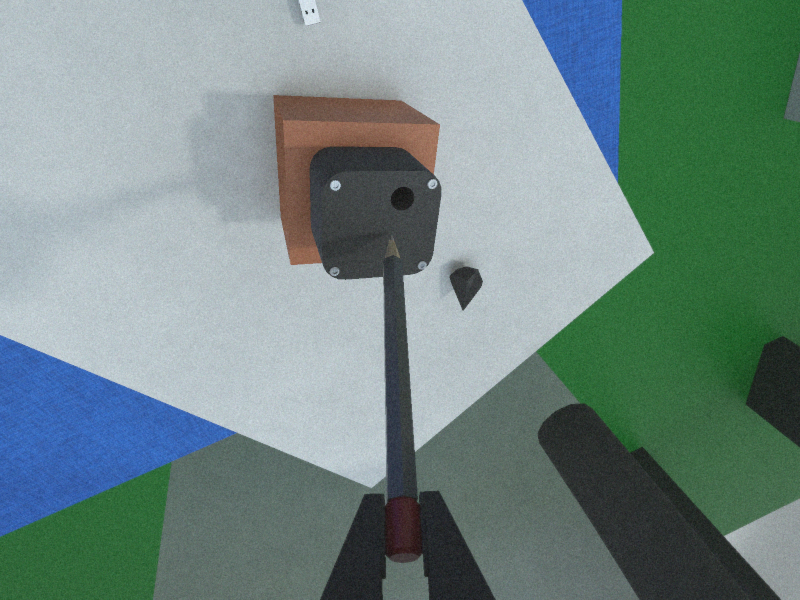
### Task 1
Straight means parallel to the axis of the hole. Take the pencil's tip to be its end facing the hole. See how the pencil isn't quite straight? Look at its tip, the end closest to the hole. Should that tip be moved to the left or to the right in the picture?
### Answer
Left

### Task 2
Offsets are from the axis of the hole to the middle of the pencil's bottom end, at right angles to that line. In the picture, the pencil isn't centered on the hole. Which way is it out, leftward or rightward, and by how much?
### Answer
Leftward, 6.2 mm

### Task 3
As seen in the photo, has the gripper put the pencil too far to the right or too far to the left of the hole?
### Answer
It has put it too far to the left.

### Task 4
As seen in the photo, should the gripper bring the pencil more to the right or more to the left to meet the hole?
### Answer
It should bring it more to the right.

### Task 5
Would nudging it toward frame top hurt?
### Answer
No

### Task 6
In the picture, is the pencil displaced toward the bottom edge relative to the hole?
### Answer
Yes

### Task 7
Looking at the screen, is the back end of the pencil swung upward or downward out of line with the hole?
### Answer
downward

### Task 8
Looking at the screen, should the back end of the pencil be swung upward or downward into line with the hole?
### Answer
upward

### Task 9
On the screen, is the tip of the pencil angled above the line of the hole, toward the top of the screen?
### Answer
Yes
